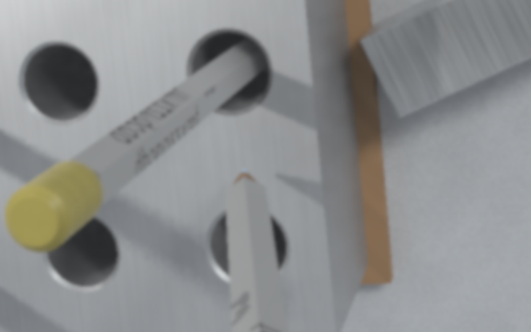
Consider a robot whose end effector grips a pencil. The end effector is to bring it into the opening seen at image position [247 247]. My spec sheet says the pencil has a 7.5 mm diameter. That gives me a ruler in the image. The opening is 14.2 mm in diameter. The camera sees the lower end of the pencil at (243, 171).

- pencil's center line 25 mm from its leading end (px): (248, 218)
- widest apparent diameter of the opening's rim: 79 px
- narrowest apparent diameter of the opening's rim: 72 px
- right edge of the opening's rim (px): (286, 250)
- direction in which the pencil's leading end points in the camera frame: [-0.01, -0.24, 0.97]
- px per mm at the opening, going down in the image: 5.3
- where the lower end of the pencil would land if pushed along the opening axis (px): (251, 163)
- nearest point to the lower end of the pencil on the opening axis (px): (240, 257)
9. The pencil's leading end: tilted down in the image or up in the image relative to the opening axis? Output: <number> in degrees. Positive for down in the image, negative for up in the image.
-2
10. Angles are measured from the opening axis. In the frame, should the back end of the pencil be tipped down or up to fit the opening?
up
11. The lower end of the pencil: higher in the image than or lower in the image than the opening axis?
higher
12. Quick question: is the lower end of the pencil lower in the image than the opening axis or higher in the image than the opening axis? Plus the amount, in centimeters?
1.57 cm higher
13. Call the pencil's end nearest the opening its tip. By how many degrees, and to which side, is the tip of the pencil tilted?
14° to the left
